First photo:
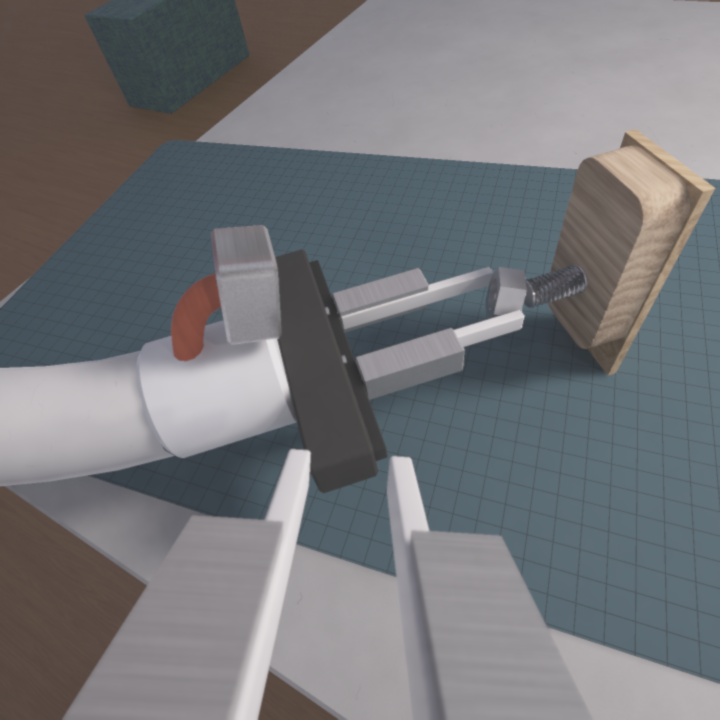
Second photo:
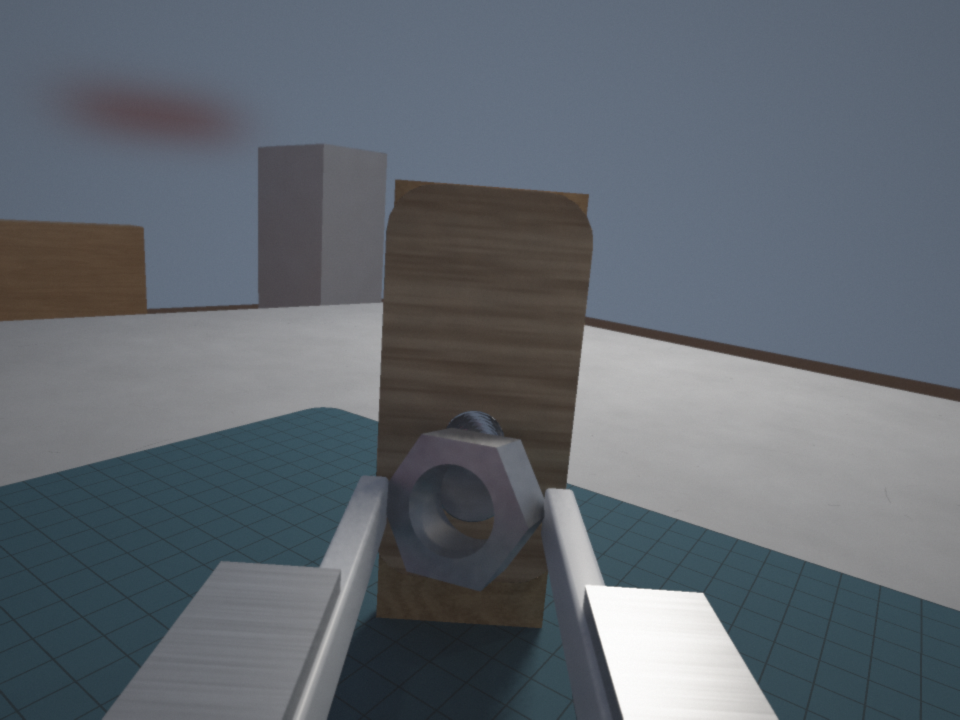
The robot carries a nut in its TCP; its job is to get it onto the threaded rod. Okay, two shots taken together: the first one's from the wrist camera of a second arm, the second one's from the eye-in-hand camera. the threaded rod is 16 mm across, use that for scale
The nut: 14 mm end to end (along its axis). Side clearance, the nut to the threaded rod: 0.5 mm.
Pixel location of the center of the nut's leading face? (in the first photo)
[517, 297]
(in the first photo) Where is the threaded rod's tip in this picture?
[526, 294]
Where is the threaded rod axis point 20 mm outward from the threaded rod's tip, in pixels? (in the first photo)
[491, 305]
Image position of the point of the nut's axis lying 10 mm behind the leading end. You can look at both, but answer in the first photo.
[499, 295]
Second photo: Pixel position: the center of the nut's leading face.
[478, 496]
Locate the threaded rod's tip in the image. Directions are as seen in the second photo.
[472, 489]
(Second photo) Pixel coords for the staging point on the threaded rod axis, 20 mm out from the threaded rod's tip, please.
[471, 536]
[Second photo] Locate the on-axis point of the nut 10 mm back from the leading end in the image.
[458, 507]
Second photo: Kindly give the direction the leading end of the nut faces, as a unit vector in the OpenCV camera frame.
[0.37, 0.01, 0.93]
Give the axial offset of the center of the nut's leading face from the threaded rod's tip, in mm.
5.8 mm
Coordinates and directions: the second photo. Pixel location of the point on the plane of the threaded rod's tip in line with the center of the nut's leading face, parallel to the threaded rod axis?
[478, 484]
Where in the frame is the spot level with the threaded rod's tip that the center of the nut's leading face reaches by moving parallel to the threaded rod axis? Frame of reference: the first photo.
[527, 294]
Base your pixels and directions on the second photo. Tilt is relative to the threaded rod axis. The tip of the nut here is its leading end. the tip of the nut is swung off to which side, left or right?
right
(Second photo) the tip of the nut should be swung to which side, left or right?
left
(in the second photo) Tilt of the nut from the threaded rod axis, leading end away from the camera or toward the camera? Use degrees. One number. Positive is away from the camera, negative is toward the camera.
13
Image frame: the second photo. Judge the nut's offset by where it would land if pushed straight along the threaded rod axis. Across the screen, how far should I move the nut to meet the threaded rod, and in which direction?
1.3 mm to the left
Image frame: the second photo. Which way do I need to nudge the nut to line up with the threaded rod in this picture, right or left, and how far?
Left, 1.3 mm
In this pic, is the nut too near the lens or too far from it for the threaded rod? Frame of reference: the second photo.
Too near
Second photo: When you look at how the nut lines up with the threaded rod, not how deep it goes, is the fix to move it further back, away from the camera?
Yes
